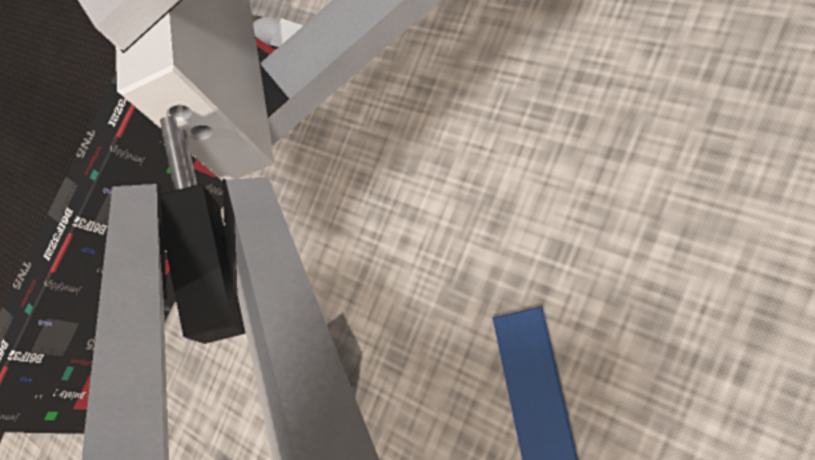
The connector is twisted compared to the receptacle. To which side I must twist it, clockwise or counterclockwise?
Counterclockwise
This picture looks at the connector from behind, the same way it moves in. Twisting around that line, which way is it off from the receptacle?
Clockwise.
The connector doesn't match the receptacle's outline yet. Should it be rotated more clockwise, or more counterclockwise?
It should be rotated more counterclockwise.
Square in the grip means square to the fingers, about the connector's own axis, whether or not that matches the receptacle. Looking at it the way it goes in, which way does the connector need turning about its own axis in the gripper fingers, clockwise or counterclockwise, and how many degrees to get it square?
13° clockwise
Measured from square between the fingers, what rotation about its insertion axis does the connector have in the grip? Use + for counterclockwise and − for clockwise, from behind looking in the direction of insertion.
13°
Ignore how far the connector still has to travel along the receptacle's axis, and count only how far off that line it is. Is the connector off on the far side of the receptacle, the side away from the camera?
No
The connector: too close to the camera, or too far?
Too close
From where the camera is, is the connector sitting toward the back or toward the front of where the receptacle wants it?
front
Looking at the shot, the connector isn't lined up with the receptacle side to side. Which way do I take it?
Right
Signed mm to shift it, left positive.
-3 mm
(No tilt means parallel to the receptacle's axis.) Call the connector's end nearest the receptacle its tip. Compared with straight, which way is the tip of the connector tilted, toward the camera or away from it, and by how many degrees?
Toward the camera, 16°
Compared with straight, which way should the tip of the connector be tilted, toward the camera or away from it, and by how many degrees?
Away from the camera, 16°
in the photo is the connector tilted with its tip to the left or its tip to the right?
left
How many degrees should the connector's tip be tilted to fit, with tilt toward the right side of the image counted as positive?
7°
